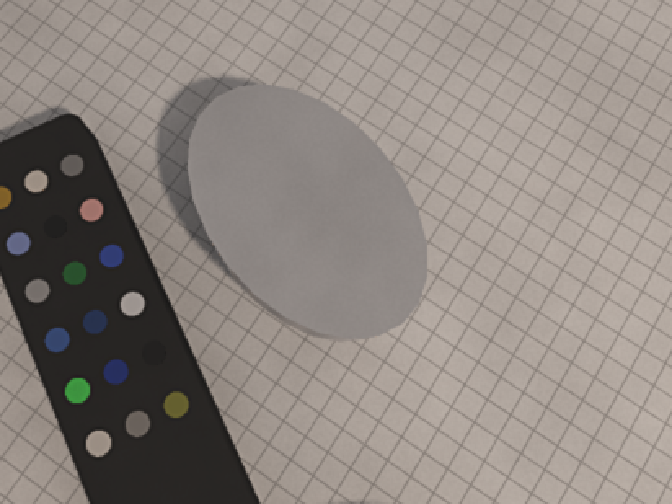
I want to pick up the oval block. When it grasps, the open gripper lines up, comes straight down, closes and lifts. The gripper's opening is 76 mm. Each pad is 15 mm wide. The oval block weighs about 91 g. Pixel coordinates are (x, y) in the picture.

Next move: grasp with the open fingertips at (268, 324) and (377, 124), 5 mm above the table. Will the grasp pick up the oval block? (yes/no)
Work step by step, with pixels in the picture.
Way in: clear.
The fingers overlap it by 21 mm from their tips.
Width at the pads: 59 mm
Once gripped, the pads press on it about 10° from head-on.
Weight: about 91 g
Center of mass: (303, 216), 6 mm horizontally from the middle of where it's gripped
The pads can hold that.
Answer: yes
